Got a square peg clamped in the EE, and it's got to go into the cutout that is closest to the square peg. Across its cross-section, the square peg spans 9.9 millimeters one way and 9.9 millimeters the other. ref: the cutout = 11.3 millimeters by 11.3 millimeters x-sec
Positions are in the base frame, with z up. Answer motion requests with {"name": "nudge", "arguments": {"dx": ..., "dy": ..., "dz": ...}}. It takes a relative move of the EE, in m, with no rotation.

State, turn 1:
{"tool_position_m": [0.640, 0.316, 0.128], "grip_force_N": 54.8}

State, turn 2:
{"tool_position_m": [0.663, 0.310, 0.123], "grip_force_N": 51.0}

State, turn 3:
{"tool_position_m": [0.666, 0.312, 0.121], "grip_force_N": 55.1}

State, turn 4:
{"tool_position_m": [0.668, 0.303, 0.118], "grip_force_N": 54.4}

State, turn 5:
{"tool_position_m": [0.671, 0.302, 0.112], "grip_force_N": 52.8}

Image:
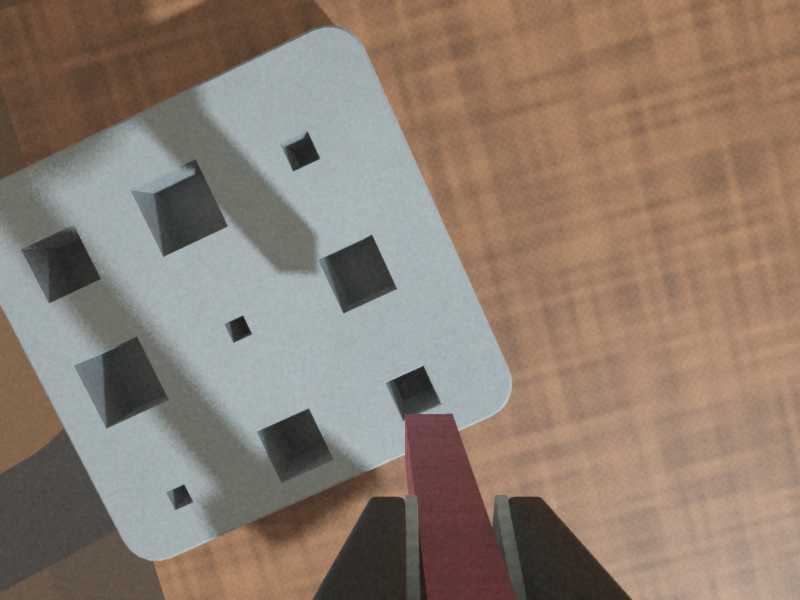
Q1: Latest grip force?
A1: 52.8 N

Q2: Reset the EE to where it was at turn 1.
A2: {"name": "nudge", "arguments": {"dx": -0.031, "dy": 0.014, "dz": 0.016}}

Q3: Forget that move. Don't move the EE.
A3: {"name": "nudge", "arguments": {"dx": 0.000, "dy": 0.000, "dz": 0.000}}
